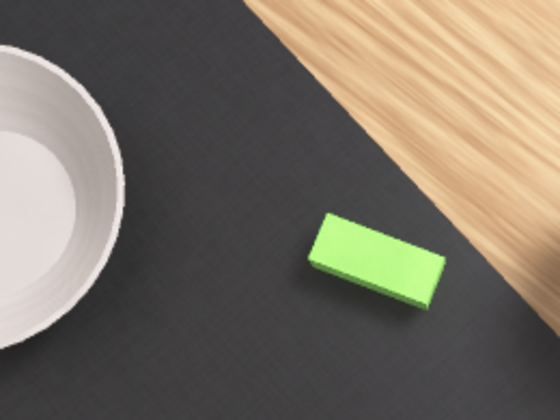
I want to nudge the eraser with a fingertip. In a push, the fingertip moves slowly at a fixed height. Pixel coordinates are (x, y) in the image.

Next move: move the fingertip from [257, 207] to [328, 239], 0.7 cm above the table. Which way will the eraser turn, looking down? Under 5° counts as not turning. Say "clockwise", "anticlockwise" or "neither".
neither
